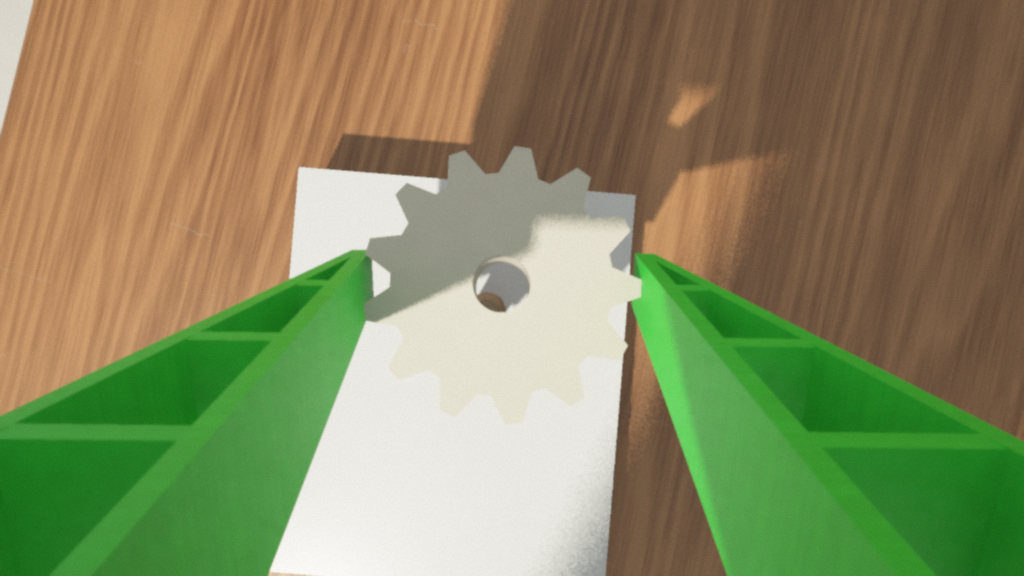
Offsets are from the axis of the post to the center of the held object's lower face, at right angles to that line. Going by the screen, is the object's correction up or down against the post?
The correction is down on the screen.

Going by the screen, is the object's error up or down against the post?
The error is up on the screen.

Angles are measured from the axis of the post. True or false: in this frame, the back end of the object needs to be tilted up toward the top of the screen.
False

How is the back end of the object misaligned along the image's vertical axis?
Tilted up

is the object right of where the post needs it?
yes

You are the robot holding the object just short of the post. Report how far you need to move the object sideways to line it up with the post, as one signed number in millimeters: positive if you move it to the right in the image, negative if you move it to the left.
-3.6 mm

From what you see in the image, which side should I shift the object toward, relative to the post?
The left
